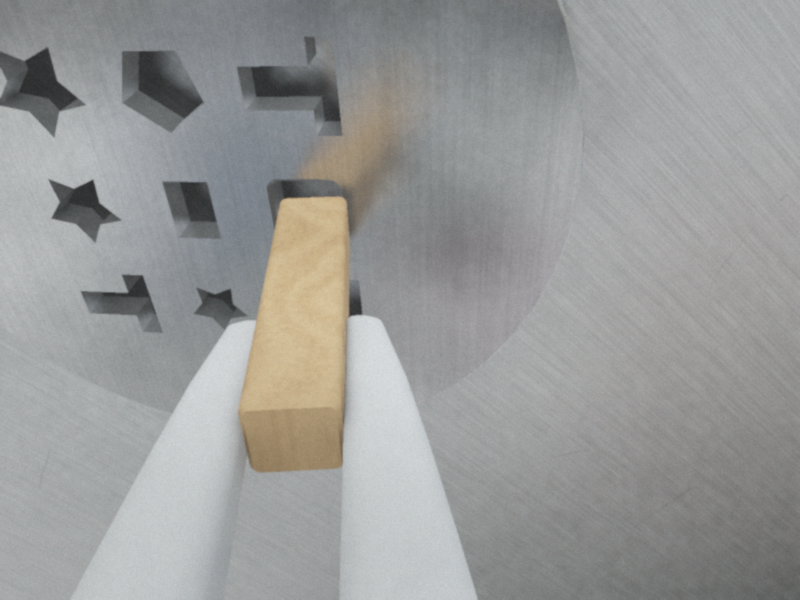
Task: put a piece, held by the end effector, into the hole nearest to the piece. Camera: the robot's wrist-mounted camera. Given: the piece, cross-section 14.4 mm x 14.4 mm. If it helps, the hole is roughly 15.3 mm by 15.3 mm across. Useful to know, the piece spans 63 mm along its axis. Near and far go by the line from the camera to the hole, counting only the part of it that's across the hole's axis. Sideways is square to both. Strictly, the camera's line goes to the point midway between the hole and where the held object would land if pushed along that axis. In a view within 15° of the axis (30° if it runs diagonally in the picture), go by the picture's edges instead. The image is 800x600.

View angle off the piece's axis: 29.6 degrees
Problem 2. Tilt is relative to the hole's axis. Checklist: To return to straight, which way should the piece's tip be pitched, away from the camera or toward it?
The tip should be pitched 5.8° toward the camera.
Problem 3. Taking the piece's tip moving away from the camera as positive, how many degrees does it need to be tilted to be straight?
-5.8°
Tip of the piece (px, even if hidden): (315,225)
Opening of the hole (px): (307,213)
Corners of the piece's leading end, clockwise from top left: (282,200), (343,197), (347,249), (289,251)
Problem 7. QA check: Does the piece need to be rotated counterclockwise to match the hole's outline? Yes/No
Yes
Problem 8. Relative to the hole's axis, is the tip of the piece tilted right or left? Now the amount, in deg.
Left, 8.2 degrees
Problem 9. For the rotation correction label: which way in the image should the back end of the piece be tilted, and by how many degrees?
Left, 8.2°
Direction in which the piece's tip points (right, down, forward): [-0.05, -0.59, 0.81]
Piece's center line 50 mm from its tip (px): (299,380)
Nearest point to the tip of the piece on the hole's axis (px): (304,220)
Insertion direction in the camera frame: [0.12, -0.61, 0.79]
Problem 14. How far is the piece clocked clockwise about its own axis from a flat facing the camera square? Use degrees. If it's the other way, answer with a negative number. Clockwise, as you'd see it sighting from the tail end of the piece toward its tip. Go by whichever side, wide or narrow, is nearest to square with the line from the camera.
-10.3
